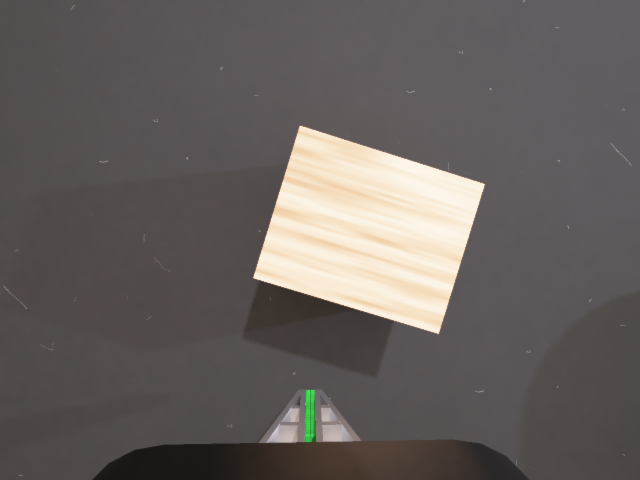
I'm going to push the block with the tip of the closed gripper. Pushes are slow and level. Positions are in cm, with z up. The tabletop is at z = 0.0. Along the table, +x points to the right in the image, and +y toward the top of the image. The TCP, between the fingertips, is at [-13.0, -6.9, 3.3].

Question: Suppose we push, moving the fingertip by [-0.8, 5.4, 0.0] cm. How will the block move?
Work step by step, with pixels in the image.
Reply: The push goes from [310, 395] to [290, 255].
In the image, it goes mostly up.
The center of mass is at [358, 231].
The push's line passes left of the center of mass.
Pushing up, left of the center of mass, turns it clockwise.
Answer: It slides, and turns clockwise by about 20° (seen from above).

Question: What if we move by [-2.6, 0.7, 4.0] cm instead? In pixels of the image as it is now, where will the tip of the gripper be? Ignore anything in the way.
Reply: [213, 441]

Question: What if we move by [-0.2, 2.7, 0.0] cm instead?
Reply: [306, 326]
